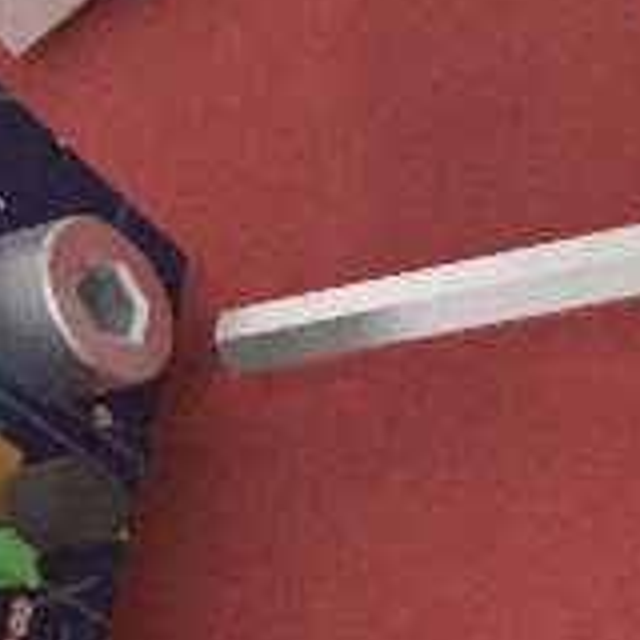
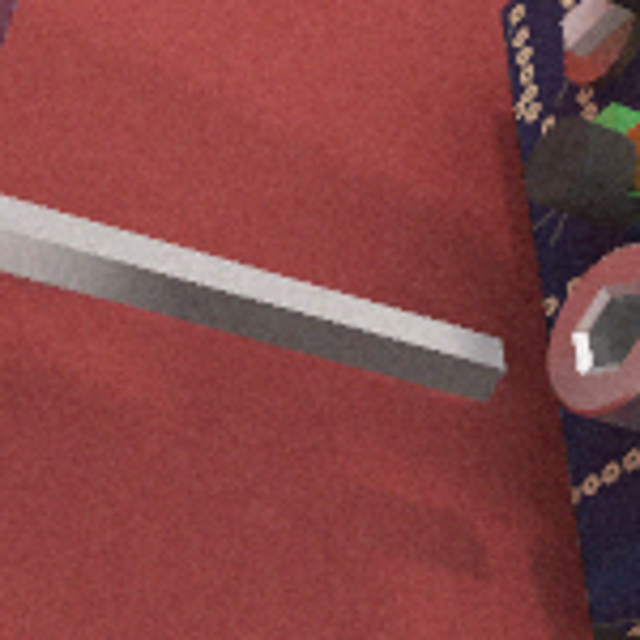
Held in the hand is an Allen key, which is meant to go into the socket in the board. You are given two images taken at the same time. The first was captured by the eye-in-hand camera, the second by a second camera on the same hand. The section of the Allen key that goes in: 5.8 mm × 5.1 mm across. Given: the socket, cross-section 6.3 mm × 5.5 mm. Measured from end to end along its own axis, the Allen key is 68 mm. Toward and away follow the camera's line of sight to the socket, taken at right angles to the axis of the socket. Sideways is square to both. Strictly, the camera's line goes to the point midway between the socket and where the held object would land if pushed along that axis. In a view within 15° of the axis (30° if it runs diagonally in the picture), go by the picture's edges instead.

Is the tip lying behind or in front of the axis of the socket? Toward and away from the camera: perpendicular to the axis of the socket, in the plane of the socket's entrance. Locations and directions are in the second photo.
behind
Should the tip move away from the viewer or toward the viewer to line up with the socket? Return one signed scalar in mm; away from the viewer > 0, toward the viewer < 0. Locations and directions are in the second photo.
-5.7
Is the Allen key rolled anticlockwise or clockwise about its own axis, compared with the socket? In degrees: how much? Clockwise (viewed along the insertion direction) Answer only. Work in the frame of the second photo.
anticlockwise, 1°
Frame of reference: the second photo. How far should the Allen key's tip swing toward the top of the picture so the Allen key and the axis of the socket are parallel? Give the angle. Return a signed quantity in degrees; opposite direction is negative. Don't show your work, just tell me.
-1
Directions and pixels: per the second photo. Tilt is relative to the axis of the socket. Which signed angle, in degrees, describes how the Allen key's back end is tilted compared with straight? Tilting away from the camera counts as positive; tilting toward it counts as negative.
+2°
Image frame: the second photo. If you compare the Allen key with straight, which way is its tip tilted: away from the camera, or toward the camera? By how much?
Toward the camera, 2 degrees
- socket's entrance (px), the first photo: [113, 299]
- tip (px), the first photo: [234, 346]
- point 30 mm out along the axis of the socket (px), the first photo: [425, 215]
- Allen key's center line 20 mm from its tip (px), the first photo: [437, 305]
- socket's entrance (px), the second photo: [609, 328]
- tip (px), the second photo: [485, 373]
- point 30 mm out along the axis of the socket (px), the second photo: [290, 226]
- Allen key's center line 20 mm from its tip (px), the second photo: [275, 314]
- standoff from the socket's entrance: 5.0 mm
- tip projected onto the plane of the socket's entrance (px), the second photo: [532, 387]
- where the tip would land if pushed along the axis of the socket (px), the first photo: [187, 357]
